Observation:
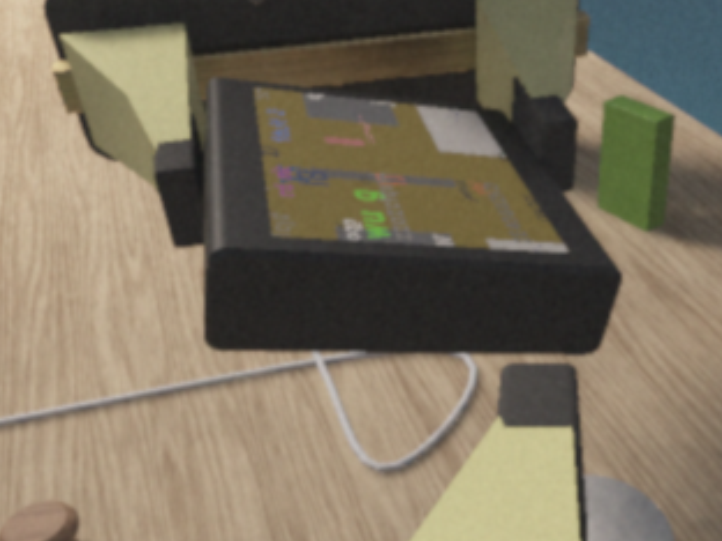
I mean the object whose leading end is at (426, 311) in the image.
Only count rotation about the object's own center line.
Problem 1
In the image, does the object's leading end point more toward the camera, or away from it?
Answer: toward
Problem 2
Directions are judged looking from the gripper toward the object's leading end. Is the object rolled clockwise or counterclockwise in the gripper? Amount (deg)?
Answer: 14 degrees counterclockwise
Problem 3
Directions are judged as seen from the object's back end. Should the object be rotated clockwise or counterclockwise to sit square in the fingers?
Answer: clockwise
